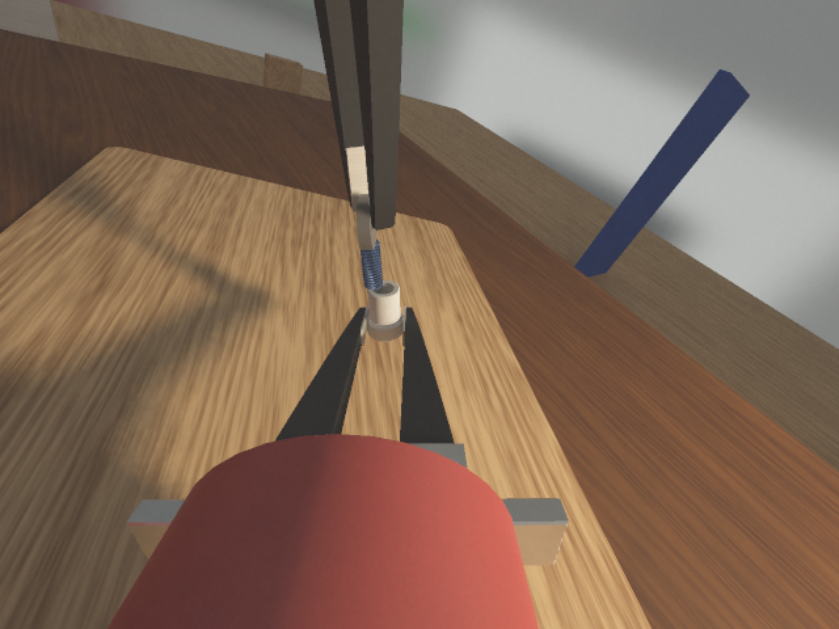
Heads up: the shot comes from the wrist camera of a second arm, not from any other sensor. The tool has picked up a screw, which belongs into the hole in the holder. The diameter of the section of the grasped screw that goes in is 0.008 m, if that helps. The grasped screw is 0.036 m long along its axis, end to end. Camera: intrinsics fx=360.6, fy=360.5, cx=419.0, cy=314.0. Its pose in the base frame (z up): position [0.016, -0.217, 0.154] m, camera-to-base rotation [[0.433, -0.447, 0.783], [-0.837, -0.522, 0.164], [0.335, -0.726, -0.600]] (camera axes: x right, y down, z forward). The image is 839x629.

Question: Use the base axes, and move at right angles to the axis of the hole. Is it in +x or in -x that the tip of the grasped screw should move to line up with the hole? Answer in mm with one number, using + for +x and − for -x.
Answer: 3.1
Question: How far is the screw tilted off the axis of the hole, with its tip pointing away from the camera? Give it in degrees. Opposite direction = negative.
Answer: -2
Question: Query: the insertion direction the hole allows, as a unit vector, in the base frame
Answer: [0.11, -0.30, -0.95]
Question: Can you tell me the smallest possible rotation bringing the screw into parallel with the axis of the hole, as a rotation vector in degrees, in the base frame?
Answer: [2, -1, 1]
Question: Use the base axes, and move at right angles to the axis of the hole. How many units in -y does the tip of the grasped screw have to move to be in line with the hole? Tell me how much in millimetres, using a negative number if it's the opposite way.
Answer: 2.5
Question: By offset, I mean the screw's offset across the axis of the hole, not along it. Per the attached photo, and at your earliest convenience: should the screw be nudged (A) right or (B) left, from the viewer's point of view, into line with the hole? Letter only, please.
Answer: A
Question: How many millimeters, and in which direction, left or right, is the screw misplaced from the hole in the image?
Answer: 4.0 mm, left
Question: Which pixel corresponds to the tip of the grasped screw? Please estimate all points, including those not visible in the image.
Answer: [373, 285]
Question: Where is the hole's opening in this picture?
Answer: [383, 288]
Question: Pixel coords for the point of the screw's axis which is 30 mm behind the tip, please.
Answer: [367, 214]
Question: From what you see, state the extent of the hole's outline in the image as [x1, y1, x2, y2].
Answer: [372, 282, 394, 294]
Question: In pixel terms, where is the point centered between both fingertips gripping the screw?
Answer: [371, 218]
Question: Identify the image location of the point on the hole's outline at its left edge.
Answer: [372, 288]
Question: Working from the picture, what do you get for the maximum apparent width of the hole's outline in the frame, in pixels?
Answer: 22 px
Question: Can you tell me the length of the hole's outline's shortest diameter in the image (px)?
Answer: 12 px
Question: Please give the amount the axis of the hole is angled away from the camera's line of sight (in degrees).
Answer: 57°
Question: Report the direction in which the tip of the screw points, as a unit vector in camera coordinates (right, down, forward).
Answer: [0.00, 0.82, 0.58]
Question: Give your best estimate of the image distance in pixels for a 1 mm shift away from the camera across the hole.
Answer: 1.3
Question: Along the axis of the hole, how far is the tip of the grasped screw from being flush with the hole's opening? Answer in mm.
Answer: 2.5 mm
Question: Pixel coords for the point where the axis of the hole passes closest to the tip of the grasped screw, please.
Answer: [383, 283]
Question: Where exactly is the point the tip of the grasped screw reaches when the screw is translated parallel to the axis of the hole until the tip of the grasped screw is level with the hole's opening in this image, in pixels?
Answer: [373, 290]
